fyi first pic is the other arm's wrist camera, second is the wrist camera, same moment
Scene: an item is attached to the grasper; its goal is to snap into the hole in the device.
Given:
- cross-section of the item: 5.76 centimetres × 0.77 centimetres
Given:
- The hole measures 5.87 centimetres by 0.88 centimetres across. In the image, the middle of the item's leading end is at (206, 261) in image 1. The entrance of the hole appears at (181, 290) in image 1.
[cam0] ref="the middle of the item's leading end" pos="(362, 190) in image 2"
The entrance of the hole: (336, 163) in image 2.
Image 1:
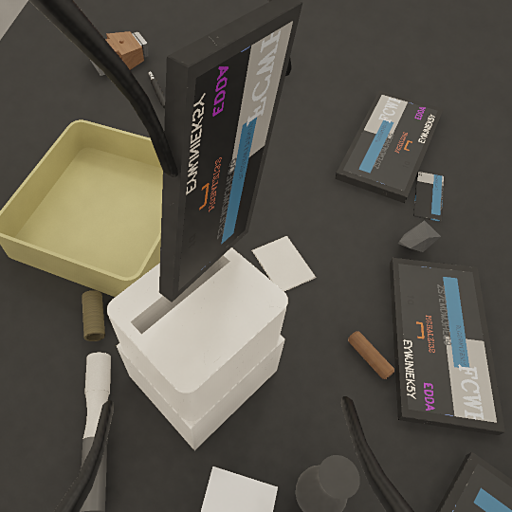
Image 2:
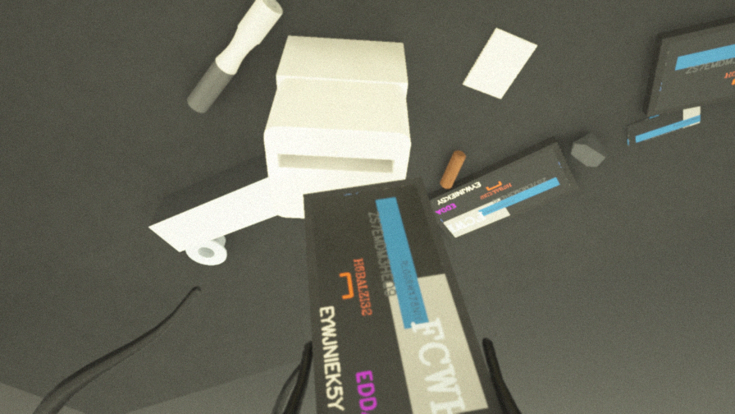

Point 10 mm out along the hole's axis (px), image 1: (180, 280)
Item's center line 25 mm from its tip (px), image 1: (211, 225)
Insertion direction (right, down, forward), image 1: [0.05, 0.55, 0.83]
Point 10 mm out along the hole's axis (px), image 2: (334, 176)
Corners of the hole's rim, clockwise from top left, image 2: (276, 153), (394, 159), (392, 173), (278, 167)
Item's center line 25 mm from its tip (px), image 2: (370, 228)
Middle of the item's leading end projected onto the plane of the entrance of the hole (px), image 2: (363, 169)
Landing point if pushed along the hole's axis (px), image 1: (206, 277)
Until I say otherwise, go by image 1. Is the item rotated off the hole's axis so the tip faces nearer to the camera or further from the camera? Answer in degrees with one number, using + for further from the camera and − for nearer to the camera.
-5
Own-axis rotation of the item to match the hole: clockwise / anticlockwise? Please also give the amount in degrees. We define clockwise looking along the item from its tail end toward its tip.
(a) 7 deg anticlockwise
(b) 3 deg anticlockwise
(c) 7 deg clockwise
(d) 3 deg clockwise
c
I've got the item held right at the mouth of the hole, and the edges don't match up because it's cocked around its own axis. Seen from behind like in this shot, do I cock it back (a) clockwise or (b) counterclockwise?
a
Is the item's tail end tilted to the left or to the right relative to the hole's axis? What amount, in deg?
7 deg right
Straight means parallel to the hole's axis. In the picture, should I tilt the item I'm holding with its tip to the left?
No
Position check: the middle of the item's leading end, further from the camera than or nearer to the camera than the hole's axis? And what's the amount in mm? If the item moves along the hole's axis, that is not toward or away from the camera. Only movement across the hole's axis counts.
6.2 mm further
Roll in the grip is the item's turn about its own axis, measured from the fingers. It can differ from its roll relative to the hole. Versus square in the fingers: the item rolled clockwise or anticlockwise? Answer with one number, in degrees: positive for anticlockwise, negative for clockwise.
0
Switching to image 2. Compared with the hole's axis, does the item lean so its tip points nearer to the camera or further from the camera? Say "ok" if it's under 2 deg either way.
ok
